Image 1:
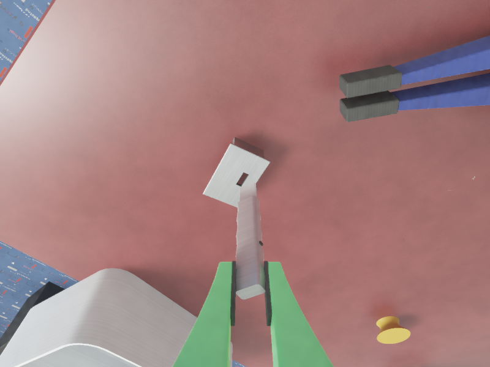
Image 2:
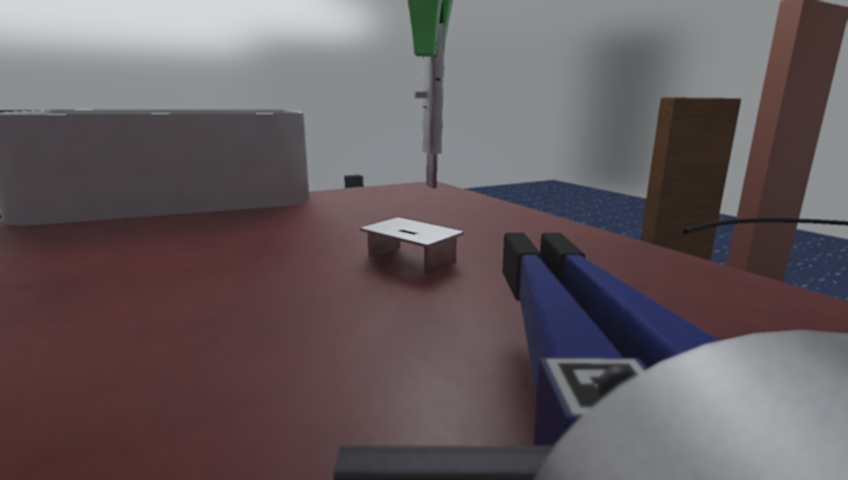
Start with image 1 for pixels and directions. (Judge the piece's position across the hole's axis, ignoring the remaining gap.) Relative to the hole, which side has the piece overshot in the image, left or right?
Right
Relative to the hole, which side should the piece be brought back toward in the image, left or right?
Left
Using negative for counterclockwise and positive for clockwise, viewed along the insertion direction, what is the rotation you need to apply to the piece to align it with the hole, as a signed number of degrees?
-32°
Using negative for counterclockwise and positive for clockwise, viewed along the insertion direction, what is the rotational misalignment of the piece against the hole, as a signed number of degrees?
+32°
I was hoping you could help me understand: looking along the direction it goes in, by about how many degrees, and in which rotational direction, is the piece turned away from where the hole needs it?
32° clockwise
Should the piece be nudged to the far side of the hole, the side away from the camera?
Yes
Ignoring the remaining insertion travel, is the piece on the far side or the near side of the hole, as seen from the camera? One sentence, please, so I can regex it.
It is on the near side.
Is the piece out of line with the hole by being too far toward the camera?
Yes
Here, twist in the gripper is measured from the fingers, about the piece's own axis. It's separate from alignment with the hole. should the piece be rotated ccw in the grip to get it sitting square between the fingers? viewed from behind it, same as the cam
no
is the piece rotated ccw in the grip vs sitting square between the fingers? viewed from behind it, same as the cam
yes
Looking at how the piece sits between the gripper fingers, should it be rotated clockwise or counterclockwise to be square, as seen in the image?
Clockwise
